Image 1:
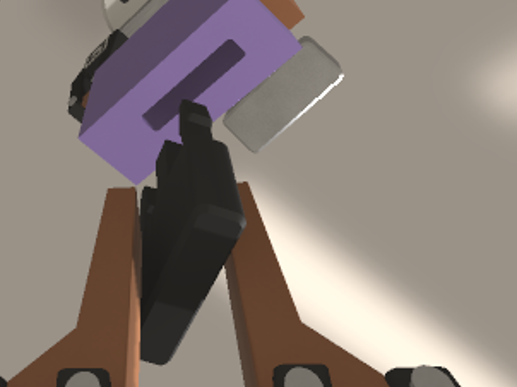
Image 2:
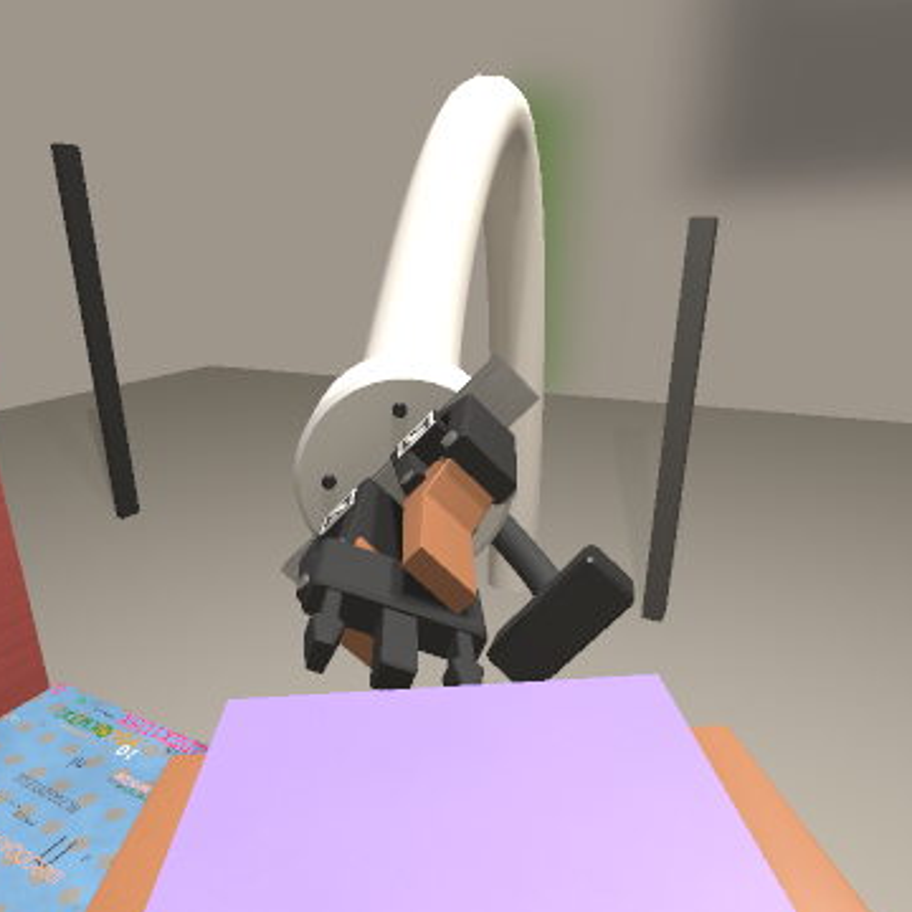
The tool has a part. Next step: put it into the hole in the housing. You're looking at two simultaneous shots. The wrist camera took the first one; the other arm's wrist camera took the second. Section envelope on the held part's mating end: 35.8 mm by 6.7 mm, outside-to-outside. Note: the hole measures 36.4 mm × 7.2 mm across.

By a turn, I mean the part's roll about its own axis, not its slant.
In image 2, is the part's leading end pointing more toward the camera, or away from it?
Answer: Toward
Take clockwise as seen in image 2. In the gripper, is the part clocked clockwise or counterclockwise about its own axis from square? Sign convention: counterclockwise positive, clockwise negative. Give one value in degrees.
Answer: +24
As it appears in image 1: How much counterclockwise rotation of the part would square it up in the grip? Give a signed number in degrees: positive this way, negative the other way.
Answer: +24
